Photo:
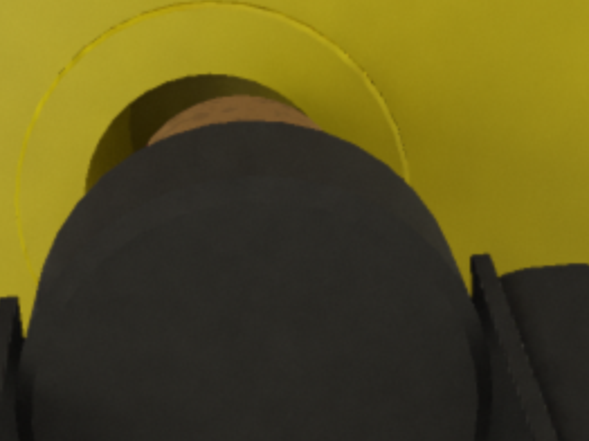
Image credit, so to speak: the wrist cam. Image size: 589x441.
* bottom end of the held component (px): x=239, y=202
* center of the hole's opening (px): x=212, y=201
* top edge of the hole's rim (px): x=211, y=73
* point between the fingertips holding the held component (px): x=251, y=349
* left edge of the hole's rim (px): x=84, y=200
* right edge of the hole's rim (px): x=340, y=201
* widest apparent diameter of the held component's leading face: 221 px
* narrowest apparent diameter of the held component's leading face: 208 px
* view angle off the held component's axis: 22°
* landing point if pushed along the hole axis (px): x=241, y=192
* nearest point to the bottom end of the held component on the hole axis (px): x=209, y=211
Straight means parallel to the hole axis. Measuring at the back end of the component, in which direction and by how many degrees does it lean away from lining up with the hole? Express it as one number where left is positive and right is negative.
-4°
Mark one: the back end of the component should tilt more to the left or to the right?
left
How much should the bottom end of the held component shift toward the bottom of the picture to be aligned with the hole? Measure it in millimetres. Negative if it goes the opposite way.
1
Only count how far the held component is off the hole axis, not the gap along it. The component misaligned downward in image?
No
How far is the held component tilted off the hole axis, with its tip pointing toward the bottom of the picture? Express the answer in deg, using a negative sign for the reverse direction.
-7
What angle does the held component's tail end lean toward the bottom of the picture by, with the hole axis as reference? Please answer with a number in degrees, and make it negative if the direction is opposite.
7
